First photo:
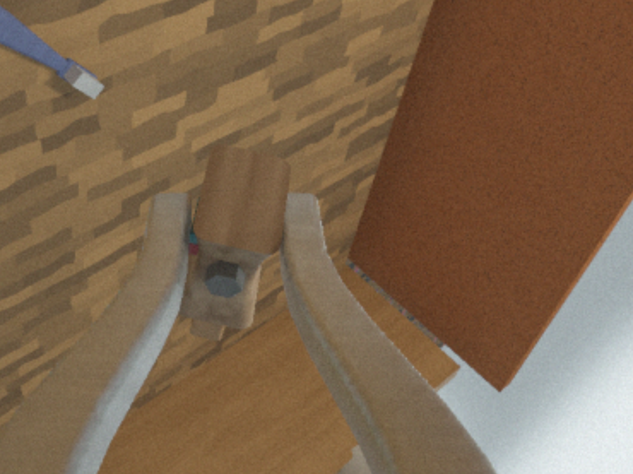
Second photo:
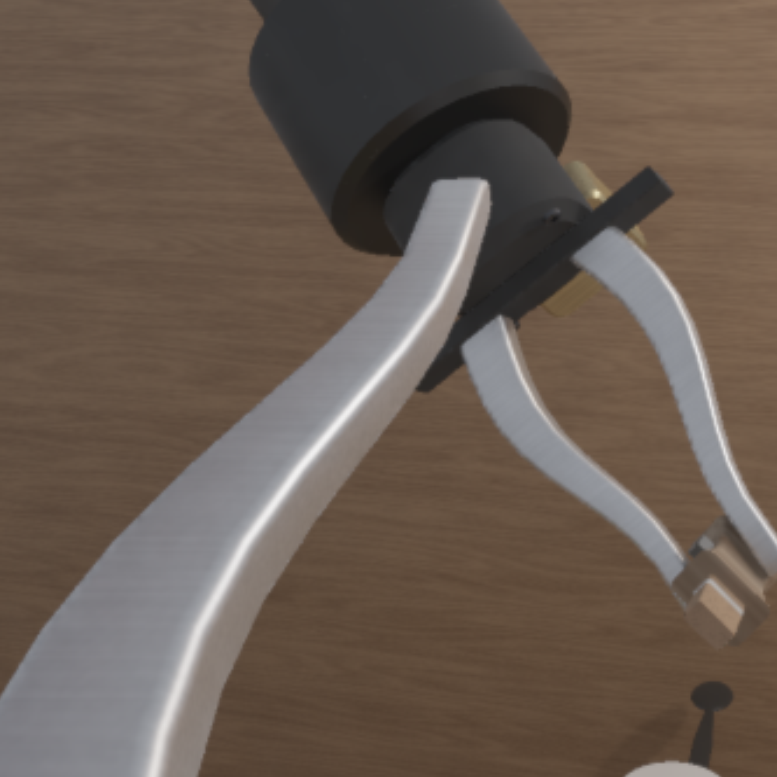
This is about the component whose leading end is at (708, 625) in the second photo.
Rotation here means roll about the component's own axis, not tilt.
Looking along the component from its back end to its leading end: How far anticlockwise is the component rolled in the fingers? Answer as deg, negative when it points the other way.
-8.2
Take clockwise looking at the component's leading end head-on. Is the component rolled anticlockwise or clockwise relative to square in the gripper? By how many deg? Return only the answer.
8.2° anticlockwise
